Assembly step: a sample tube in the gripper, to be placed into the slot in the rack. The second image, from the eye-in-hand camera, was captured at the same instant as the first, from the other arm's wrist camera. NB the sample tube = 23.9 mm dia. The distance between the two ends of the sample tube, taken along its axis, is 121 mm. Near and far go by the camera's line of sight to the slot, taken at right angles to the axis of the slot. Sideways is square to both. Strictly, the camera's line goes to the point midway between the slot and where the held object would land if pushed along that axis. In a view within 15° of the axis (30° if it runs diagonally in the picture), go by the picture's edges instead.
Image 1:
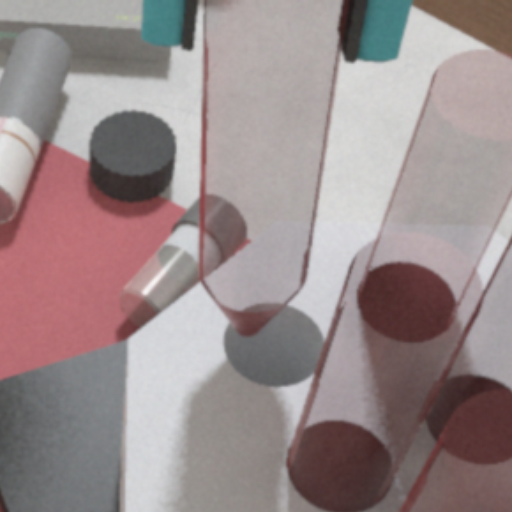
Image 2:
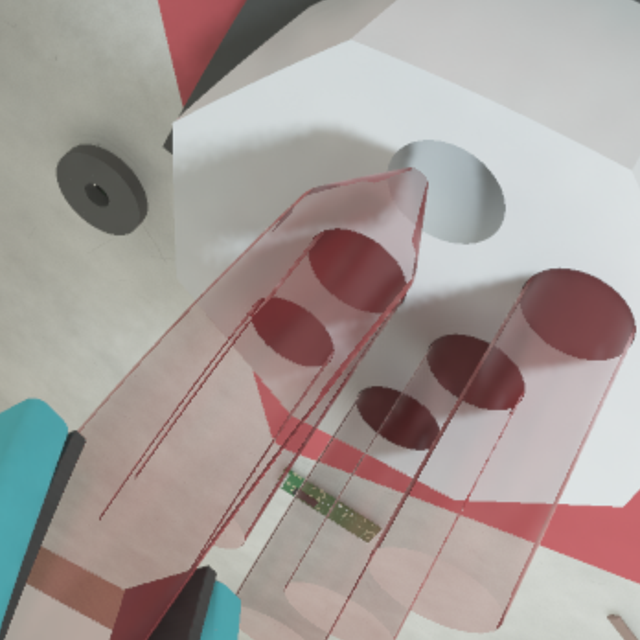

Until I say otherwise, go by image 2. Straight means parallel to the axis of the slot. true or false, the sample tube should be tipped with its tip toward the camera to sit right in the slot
true
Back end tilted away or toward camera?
toward
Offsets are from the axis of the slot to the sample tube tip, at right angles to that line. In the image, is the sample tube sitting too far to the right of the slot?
No
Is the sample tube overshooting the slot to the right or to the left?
left
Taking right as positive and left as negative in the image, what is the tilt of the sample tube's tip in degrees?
3°
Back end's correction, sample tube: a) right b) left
a
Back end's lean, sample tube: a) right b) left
b
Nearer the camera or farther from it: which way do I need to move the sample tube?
Farther from it.
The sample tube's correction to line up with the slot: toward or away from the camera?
Away
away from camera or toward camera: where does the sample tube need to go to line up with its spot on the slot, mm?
away from camera, 3.9 mm
